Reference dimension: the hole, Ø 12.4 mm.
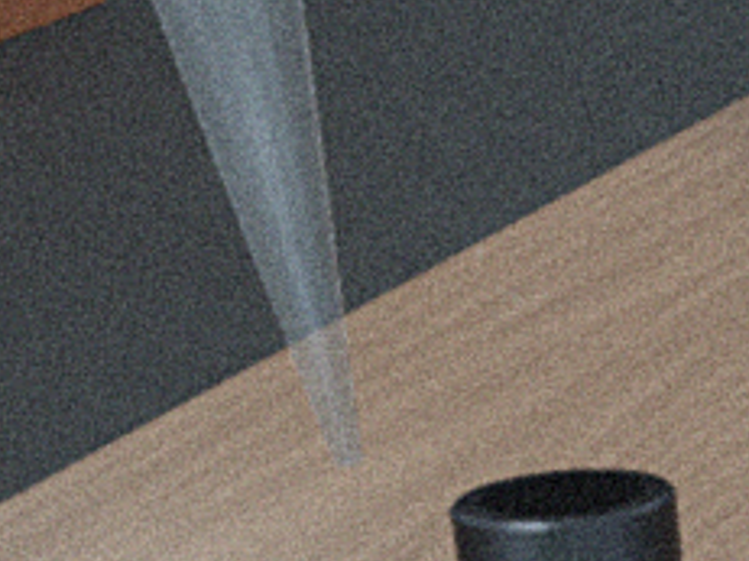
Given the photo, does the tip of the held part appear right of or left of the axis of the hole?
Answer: Left
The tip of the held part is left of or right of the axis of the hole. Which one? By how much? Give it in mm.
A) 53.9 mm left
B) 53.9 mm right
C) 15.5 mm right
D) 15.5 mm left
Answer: D
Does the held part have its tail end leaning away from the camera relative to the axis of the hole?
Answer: No
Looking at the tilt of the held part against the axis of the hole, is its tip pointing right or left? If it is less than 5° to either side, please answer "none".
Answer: none
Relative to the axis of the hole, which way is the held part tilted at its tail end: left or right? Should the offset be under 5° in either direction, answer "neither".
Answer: neither
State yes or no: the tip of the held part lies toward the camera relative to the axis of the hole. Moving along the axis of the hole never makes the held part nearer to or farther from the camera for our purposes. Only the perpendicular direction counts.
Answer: No
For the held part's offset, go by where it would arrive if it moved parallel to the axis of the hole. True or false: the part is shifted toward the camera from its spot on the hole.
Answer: False
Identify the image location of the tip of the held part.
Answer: [349, 461]
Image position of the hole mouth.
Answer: [563, 493]
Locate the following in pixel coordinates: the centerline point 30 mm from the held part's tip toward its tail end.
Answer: [246, 67]
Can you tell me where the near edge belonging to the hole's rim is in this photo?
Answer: [572, 514]
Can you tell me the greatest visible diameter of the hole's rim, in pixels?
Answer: 170 px
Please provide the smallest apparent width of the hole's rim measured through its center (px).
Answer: 40 px
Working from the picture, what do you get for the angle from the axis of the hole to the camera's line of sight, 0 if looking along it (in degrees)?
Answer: 76°
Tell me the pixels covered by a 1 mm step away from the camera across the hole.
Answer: 3.4
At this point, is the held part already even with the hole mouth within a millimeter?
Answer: Yes
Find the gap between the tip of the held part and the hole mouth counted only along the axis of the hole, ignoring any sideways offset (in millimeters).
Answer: 0.4 mm
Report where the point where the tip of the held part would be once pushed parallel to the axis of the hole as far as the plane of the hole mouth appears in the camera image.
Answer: [349, 465]
